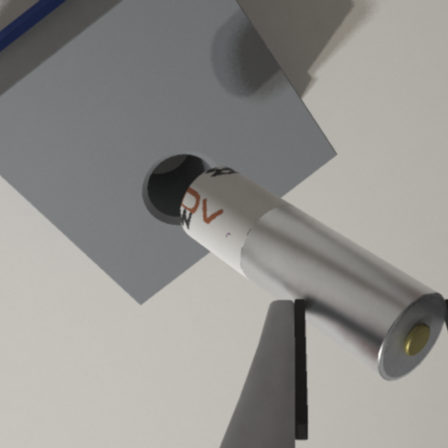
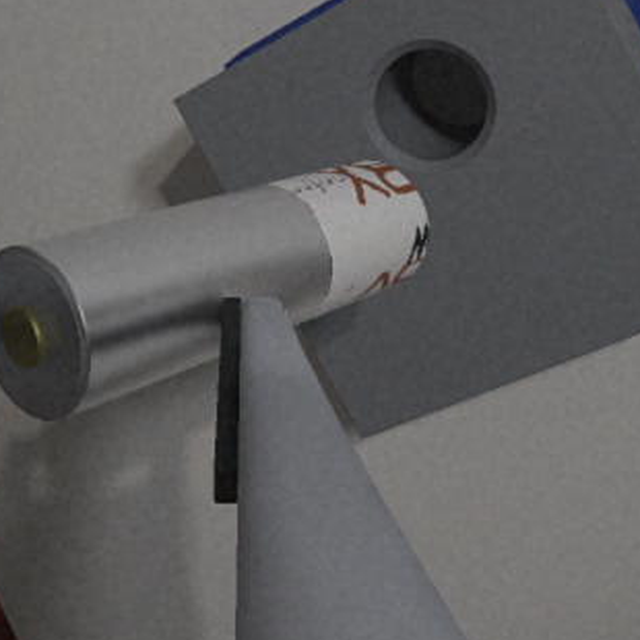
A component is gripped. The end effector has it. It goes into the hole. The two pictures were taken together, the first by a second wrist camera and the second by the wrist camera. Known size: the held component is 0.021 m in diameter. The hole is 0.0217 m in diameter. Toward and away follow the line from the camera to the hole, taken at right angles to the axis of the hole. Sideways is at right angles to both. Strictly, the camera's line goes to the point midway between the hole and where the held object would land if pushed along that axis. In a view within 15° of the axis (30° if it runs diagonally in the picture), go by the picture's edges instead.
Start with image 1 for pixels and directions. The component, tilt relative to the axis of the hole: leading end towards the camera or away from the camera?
Towards
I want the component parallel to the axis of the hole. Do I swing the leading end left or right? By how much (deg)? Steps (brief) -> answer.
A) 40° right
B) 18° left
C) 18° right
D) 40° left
Leading end at [212, 203]
50 mm back along its center line: [345, 292]
If it were straight, that would be at [275, 309]
The difference has a component of 72.0 px right
At about 4.62 px/mm, that's 72.0 / 4.62 = 15.6 mm
Its tail end leans asin(15.6 / 50) = 18° that way, so its leading end points left
Final answer: C
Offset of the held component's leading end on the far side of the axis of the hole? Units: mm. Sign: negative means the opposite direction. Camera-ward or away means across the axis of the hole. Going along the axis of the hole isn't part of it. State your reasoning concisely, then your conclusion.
Image 1: leading end at [212, 203], hole at [183, 188]
Image 2: leading end at [375, 223], hole at [427, 107]
Let g be the gap along the axis, d the offset away from image 1's camera, and s the offset to the right in image 1
s ≈ 5.2 mm
In image 1 it looks 6.9 mm out along the axis: 0.48 g + 0.87 d - 0.02 s = 6.9
In image 2 it looks 18.9 mm out along the axis: 0.28 g - 0.41 d + 0.87 s = 18.9
Solving: g = 34.9 mm, d = -11.2 mm
Final answer: -11.2
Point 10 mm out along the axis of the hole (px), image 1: [191, 203]
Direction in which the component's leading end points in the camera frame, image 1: [-0.66, -0.43, 0.62]
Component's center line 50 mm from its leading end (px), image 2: [152, 294]
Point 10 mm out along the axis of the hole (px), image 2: [416, 118]
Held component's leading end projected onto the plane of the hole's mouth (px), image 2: [420, 171]
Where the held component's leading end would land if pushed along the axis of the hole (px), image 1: [182, 151]
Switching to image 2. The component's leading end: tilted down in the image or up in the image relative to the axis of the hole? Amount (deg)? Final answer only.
Down, 3°
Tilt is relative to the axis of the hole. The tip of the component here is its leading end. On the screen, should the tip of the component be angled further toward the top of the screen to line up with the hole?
Yes
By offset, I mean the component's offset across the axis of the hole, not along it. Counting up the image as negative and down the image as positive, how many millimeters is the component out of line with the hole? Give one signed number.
+12.4 mm
